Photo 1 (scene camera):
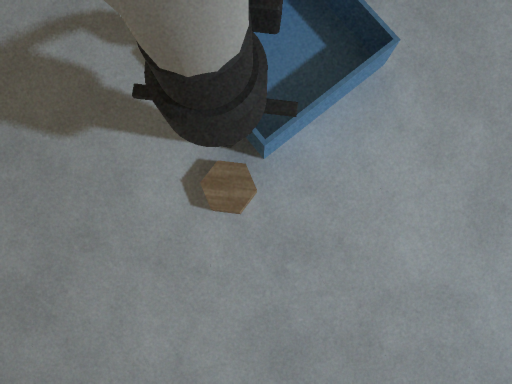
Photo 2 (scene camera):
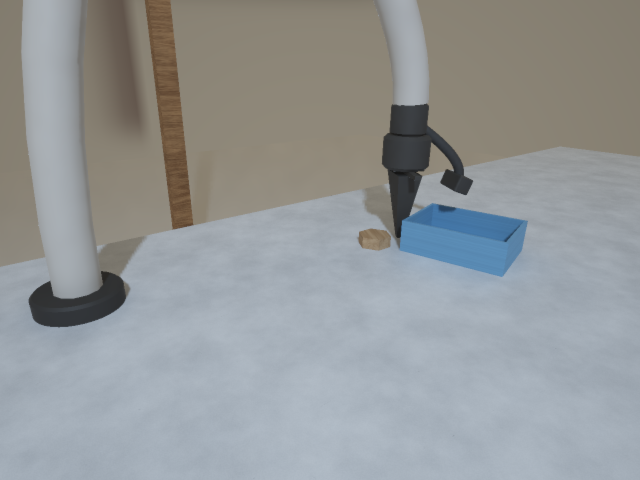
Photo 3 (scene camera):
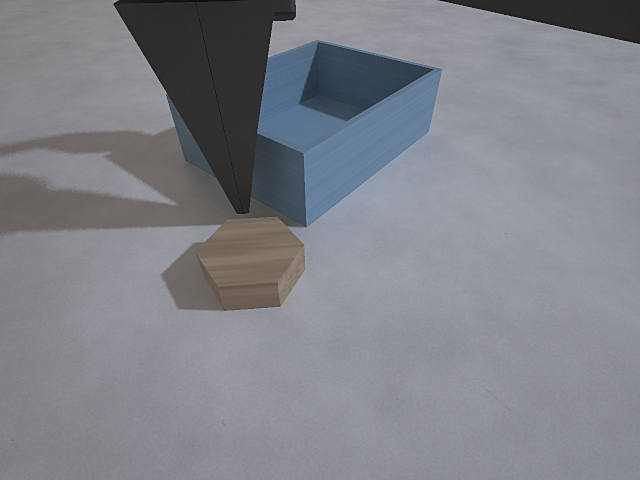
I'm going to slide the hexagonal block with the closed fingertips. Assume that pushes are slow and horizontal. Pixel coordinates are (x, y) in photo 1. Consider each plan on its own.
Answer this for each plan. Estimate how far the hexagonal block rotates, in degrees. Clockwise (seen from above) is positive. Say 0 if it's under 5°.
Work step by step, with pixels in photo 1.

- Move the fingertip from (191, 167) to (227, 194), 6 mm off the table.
Center of mass: (229, 187)
Looking along the push, its line passes 5 mm right of the center of mass.
Pushing on the right turns it counterclockwise.
Answer: -32

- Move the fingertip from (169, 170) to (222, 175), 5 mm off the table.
Center of mass: (229, 187)
Looking along the push, its line passes 10 mm left of the center of mass.
Pushing on the left turns it clockwise.
Answer: 12

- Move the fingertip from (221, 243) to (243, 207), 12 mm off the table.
Center of mass: (229, 187)
Looking along the push, its line passes 20 mm right of the center of mass.
Pushing on the right turns it counterclockwise.
Answer: -16

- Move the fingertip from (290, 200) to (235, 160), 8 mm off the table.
Center of mass: (229, 187)
Looking along the push, its line passes 23 mm right of the center of mass.
Pushing on the right turns it counterclockwise.
Answer: -24

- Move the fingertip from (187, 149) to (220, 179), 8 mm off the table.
Center of mass: (229, 187)
The line of the push goes through the center of mass.
That leaves almost no lever to turn it.
Answer: 0
